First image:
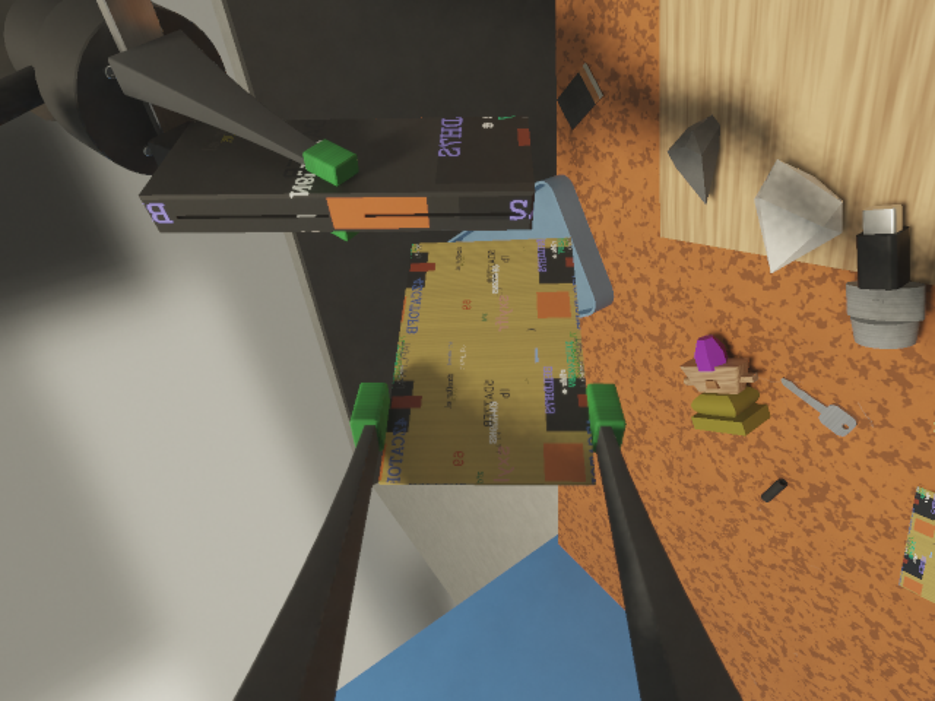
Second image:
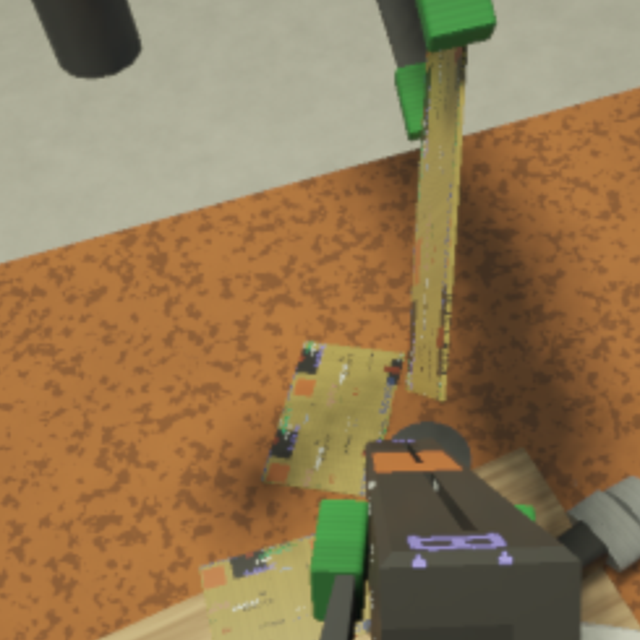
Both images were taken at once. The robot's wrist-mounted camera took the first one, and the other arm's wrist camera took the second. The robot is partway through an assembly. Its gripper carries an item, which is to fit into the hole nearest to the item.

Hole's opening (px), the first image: x=442, y=214
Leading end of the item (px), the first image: x=490, y=241
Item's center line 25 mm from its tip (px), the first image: x=489, y=297
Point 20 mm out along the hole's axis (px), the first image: x=438, y=252
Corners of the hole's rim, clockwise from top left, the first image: x=366, y=214, x=517, y=212, x=517, y=215, x=367, y=217
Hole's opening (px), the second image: x=410, y=450
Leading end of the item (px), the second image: x=422, y=395
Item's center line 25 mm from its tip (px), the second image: x=430, y=273
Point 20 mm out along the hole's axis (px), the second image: x=408, y=344
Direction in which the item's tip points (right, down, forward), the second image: [-0.06, 0.99, 0.09]
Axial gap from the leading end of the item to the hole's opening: 10.0 mm
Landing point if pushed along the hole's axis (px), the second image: x=423, y=443
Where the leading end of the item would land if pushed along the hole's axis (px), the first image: x=490, y=223

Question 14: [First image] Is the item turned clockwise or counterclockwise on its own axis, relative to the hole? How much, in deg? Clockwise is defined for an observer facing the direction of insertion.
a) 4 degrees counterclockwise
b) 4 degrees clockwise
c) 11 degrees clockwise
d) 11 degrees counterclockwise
a

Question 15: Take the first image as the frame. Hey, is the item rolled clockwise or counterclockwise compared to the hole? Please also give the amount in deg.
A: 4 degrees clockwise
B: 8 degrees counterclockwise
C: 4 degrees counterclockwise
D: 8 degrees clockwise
C

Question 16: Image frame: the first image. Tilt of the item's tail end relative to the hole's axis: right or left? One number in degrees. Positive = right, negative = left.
-1

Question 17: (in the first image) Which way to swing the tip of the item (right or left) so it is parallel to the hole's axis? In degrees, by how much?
Left, 1 degree

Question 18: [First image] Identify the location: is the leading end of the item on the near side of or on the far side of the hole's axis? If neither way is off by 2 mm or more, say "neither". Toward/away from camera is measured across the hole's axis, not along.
Far side

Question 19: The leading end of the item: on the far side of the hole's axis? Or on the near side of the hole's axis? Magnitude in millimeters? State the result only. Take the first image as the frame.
Far side, 2.6 mm

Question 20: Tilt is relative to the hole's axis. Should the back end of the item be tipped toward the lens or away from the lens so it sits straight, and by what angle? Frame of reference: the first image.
Toward the lens, 5°

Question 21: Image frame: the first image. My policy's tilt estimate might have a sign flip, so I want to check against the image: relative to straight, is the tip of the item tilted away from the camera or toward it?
The tip is tilted toward the camera.

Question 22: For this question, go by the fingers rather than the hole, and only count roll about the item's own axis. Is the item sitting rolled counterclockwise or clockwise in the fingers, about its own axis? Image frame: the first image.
Counterclockwise

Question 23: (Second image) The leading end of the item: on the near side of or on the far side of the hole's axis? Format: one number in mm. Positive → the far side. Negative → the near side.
+17.0

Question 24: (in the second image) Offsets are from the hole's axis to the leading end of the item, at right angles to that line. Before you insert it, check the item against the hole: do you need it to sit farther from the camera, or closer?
Closer
